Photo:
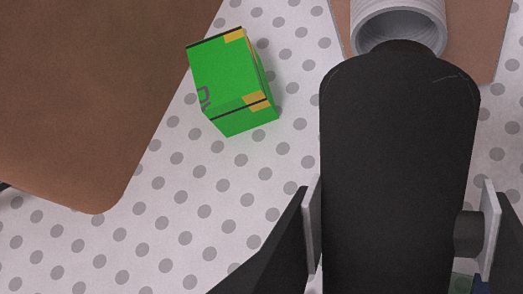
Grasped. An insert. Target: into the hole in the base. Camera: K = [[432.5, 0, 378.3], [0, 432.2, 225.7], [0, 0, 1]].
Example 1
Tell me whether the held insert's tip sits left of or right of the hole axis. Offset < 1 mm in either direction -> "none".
none
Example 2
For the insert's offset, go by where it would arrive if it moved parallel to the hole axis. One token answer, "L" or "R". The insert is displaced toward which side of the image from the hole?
R
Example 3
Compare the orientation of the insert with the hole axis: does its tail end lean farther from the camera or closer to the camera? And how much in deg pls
0°
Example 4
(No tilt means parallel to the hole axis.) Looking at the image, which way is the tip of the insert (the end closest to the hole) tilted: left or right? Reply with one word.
right
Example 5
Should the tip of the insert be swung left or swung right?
It should be swung left.
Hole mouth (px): [398, 43]
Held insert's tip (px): [401, 63]
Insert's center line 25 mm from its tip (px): [396, 140]
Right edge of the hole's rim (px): [439, 40]
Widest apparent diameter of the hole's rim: 81 px
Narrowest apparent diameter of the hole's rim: 55 px
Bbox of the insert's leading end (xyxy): [366, 39, 437, 84]
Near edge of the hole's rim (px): [397, 12]
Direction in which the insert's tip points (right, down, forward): [0.08, -0.96, 0.27]
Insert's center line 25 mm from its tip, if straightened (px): [404, 140]
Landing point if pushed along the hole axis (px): [401, 42]
